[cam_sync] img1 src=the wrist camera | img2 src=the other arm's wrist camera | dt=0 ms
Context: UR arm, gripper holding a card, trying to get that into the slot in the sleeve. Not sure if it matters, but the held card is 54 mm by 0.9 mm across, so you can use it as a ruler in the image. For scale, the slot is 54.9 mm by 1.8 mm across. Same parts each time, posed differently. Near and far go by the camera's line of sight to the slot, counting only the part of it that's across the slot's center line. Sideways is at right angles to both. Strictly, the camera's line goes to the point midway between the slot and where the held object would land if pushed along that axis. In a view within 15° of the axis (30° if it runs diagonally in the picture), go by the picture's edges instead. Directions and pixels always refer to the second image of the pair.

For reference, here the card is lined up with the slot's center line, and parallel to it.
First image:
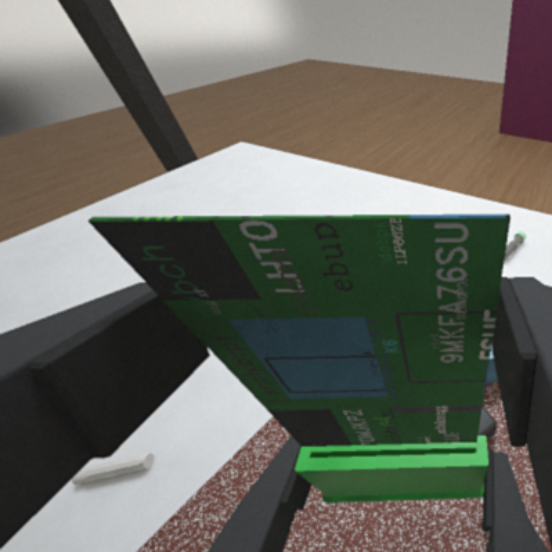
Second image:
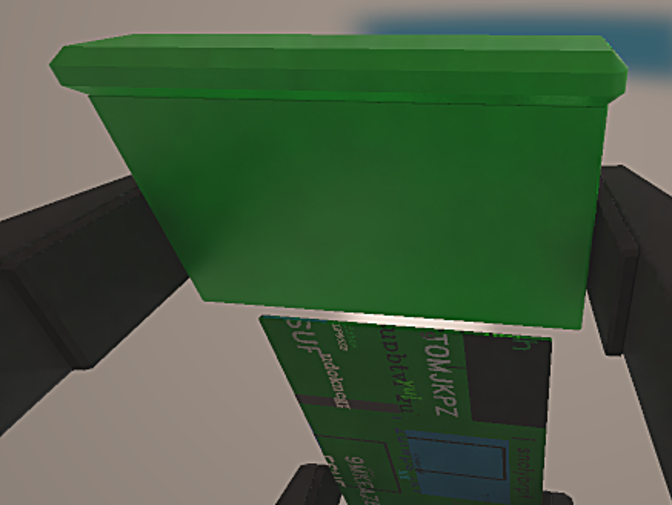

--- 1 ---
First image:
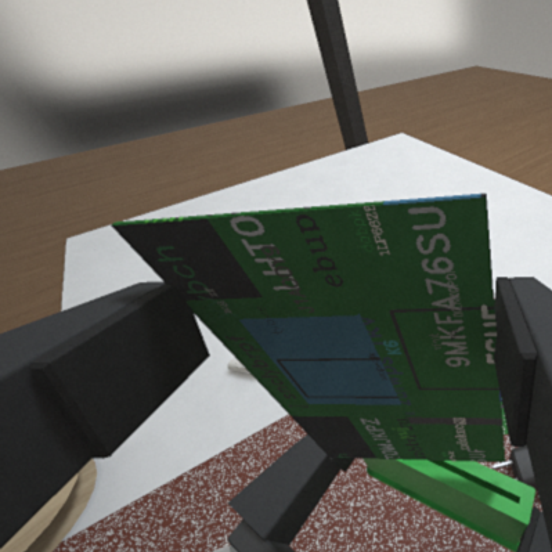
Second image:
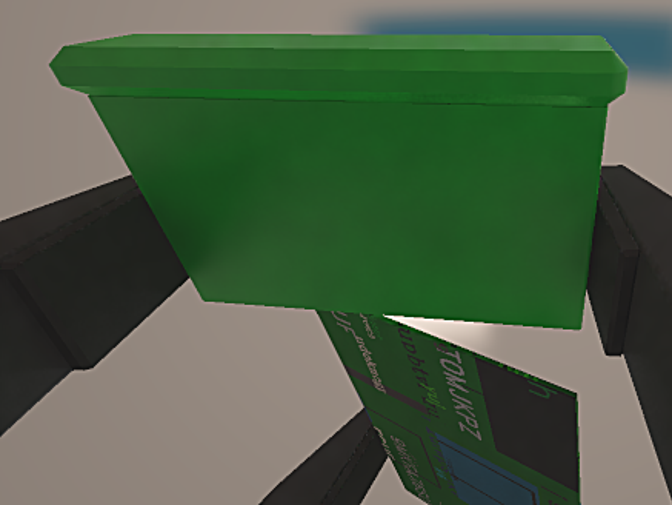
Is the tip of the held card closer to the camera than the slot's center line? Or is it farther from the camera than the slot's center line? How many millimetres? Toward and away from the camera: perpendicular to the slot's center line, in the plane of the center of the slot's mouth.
Closer, 4.8 mm
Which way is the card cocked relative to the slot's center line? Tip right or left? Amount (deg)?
Left, 5°
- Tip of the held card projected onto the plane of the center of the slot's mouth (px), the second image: (411, 309)

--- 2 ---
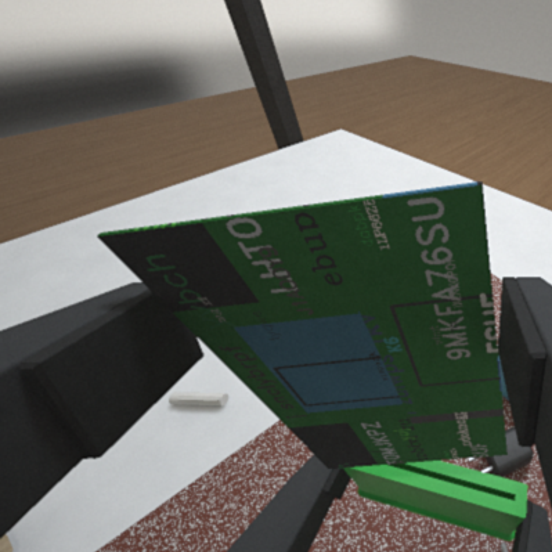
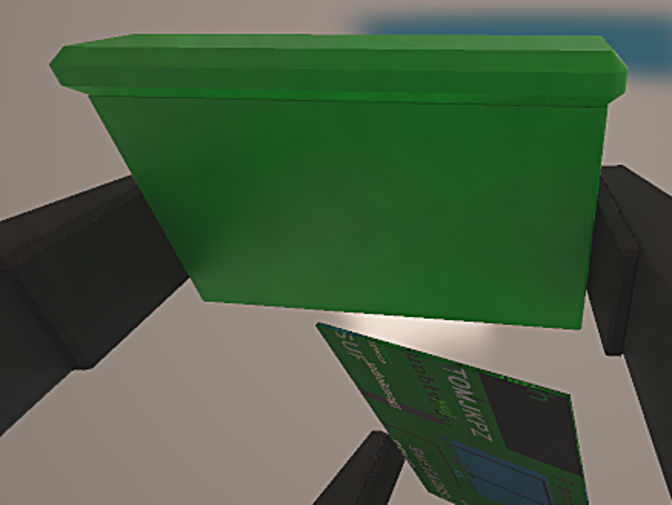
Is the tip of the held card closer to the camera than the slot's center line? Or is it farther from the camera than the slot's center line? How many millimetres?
Closer, 2.6 mm
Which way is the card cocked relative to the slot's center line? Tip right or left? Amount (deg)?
Left, 9°
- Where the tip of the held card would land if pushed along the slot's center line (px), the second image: (412, 298)

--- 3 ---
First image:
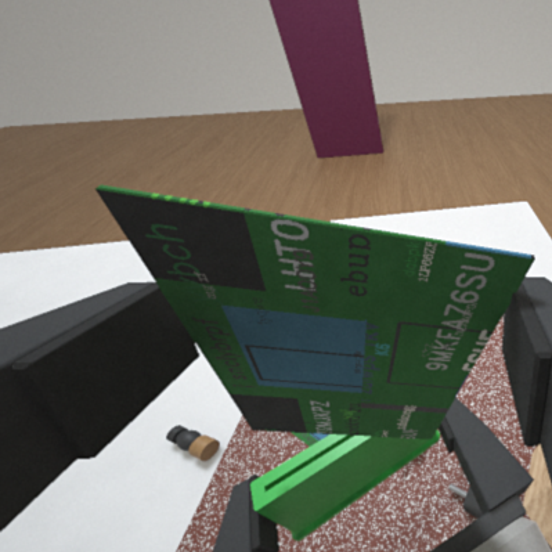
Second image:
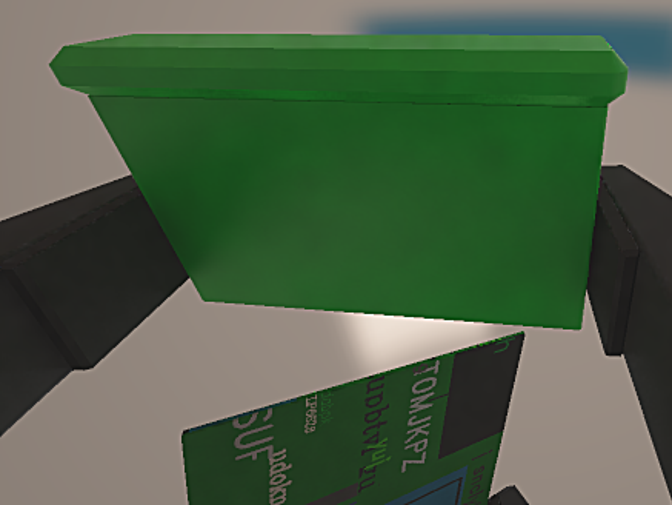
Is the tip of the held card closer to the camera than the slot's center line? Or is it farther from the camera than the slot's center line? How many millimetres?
Closer, 4.2 mm
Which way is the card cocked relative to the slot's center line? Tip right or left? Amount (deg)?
Right, 14°
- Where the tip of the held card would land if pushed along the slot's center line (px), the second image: (377, 319)

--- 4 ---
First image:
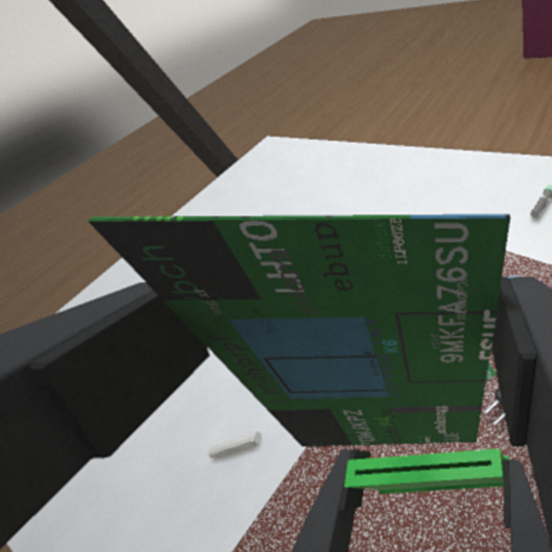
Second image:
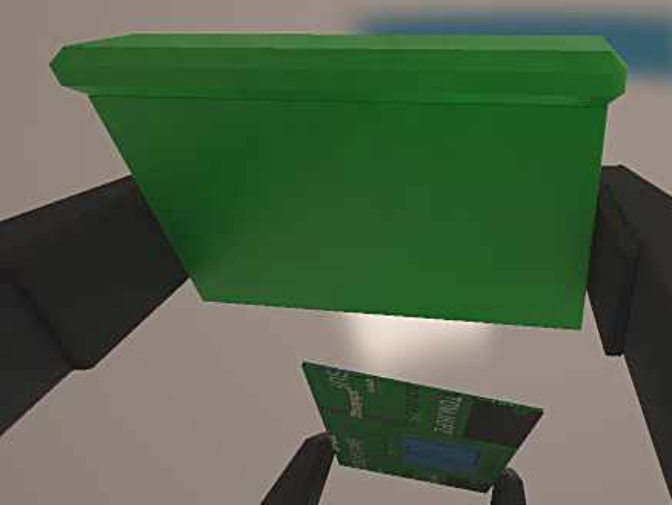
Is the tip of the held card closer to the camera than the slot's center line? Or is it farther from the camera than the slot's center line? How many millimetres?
Farther, 3.3 mm
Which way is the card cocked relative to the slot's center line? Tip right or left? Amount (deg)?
Right, 6°
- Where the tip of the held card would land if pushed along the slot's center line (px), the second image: (401, 274)

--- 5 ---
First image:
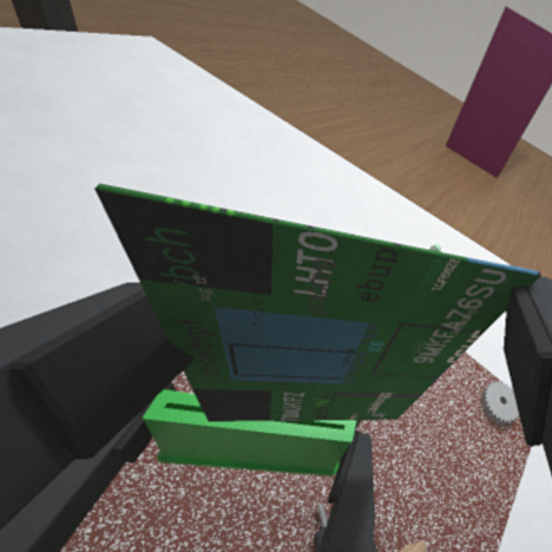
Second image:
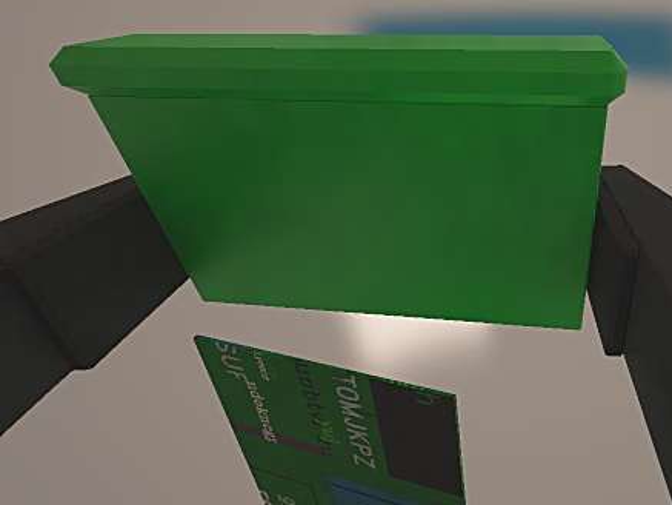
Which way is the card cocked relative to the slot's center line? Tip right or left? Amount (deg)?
Right, 3°
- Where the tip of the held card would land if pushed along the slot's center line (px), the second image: (289, 306)
